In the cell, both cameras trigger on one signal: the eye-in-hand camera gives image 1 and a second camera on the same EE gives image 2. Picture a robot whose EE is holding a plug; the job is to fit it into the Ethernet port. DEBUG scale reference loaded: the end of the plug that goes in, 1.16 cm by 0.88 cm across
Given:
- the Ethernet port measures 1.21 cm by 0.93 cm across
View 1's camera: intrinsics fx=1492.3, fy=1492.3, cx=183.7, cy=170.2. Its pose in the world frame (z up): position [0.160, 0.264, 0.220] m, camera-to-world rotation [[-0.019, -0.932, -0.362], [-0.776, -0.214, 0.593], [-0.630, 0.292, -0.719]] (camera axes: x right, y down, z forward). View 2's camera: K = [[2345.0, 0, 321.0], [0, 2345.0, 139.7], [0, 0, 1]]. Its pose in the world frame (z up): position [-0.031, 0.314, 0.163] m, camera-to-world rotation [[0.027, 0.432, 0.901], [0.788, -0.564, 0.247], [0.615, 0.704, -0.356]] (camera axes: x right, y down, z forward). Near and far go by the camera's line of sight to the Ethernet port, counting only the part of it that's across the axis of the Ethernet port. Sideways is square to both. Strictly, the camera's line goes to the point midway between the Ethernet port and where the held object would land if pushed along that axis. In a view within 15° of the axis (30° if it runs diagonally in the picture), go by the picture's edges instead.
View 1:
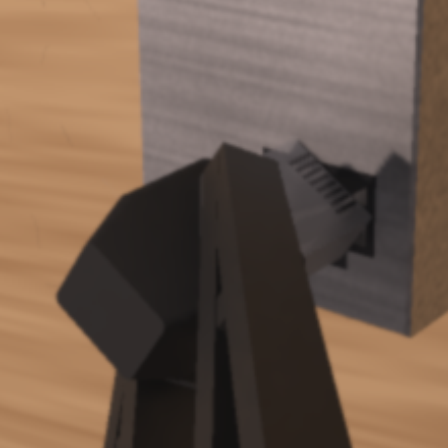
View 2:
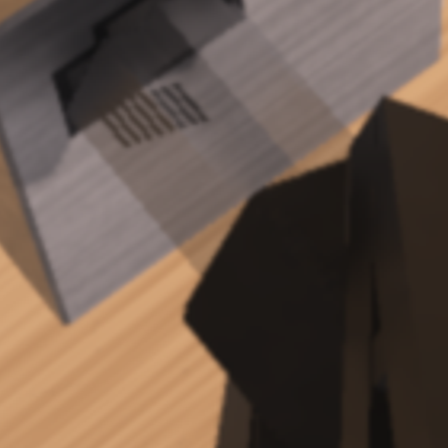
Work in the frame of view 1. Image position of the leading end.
[319, 197]

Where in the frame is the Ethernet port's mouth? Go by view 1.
[317, 201]

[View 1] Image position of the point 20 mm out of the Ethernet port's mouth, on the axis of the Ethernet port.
[198, 266]

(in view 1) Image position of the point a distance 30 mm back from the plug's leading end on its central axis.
[131, 299]

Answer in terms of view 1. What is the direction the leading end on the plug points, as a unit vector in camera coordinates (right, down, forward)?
[0.63, -0.29, 0.72]

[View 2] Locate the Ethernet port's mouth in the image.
[152, 44]

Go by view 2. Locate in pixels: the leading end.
[149, 54]

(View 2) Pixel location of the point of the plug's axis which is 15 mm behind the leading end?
[294, 223]

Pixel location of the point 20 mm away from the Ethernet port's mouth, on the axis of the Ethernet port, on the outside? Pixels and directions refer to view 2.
[347, 273]

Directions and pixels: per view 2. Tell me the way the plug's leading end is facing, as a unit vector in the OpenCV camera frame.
[-0.62, -0.70, 0.36]

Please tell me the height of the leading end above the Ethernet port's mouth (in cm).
0.02 cm

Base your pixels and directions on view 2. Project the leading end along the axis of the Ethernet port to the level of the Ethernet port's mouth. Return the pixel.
[148, 52]

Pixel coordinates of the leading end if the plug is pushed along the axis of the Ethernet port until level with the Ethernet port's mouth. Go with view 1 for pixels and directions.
[320, 196]

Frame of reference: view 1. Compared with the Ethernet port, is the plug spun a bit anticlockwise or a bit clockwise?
clockwise

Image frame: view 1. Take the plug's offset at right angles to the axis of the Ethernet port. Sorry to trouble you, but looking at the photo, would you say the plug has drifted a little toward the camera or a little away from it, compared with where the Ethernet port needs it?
toward

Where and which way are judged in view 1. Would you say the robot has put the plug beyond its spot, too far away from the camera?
No

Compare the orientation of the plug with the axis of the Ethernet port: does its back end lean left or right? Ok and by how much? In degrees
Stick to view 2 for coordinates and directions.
0°

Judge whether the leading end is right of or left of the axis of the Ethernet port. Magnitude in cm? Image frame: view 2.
Left, 0.05 cm
